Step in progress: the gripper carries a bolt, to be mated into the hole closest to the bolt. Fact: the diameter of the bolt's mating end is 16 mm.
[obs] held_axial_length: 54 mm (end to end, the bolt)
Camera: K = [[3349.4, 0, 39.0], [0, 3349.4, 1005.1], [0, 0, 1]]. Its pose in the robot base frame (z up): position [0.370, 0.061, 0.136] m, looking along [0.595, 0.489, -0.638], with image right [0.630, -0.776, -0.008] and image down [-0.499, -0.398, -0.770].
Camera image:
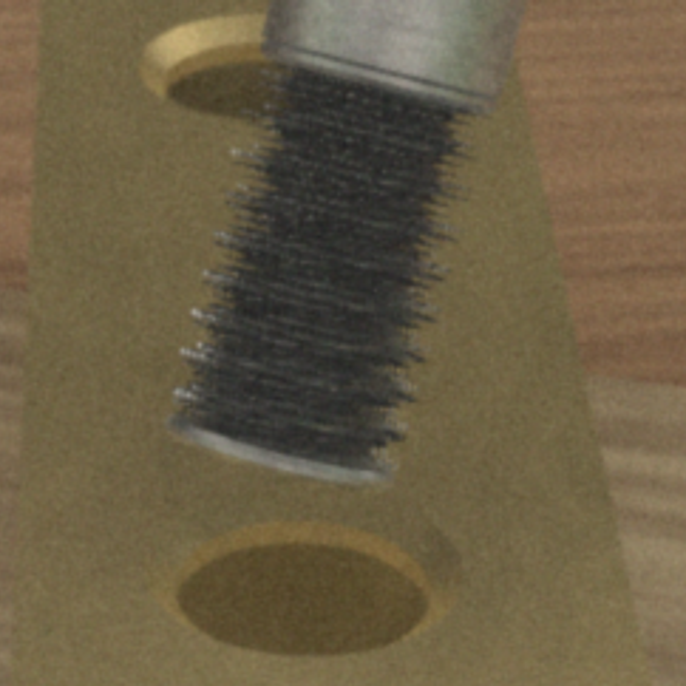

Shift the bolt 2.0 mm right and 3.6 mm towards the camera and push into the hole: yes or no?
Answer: No. Swing the bolt's upper end 12 deg left and 24 deg towards the camera, pivoting on its lower end. Then make that move, and guide it straight in.
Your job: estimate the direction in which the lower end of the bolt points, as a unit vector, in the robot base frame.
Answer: [-0.44, -0.05, -0.90]
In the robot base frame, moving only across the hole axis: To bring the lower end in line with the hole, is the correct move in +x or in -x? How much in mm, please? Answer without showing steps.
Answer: 1.8 mm -x
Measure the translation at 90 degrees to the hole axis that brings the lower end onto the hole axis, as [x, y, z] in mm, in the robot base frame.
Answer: [-1.8, -3.7, 0.0]
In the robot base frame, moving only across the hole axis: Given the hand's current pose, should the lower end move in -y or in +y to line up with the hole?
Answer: -y
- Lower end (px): (277,460)
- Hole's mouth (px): (303,567)
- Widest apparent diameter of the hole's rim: 258 px
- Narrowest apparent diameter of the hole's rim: 138 px
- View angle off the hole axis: 58 deg
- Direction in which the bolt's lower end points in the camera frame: [-0.24, 0.93, 0.28]
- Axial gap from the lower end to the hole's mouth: 5.8 mm
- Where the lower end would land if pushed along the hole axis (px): (274,537)
